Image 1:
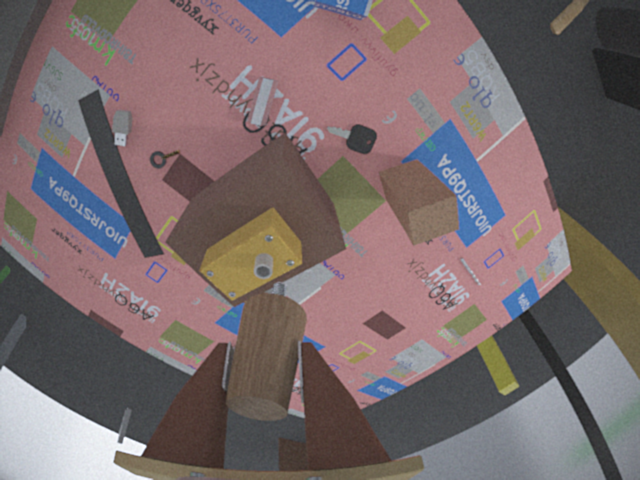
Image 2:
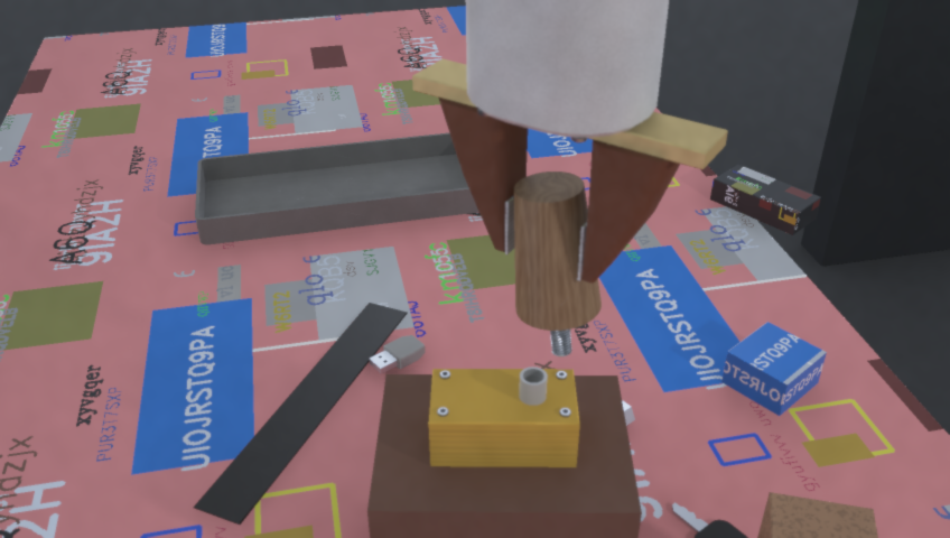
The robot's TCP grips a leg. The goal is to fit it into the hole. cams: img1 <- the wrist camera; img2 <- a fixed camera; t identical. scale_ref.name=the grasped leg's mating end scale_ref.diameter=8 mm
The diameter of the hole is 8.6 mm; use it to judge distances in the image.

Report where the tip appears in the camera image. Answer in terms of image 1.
(280, 287)
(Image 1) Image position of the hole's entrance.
(263, 271)
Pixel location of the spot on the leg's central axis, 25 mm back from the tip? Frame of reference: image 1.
(273, 321)
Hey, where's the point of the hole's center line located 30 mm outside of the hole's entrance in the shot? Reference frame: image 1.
(259, 308)
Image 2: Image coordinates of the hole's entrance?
(533, 375)
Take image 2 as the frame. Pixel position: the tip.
(562, 351)
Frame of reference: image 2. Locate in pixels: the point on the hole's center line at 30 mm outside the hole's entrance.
(536, 317)
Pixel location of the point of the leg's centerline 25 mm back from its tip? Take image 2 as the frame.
(557, 297)
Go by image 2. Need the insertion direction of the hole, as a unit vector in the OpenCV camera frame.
[0.00, 0.82, 0.57]
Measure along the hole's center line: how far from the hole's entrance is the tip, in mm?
16 mm
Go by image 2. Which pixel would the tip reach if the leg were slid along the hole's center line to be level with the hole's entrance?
(560, 382)
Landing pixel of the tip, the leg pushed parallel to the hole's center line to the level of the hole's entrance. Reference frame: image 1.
(281, 268)
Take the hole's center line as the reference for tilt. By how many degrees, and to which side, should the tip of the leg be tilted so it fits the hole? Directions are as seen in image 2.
6.5° to the left
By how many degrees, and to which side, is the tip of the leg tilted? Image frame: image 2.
6.5° to the right
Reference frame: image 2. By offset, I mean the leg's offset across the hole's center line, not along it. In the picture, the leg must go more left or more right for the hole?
More left
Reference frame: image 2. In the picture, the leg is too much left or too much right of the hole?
Too much right
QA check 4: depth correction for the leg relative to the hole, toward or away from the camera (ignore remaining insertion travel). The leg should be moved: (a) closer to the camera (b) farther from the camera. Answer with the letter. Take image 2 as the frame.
b
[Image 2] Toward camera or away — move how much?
3 mm away from the camera.
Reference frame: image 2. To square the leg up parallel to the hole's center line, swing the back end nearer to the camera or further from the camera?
nearer
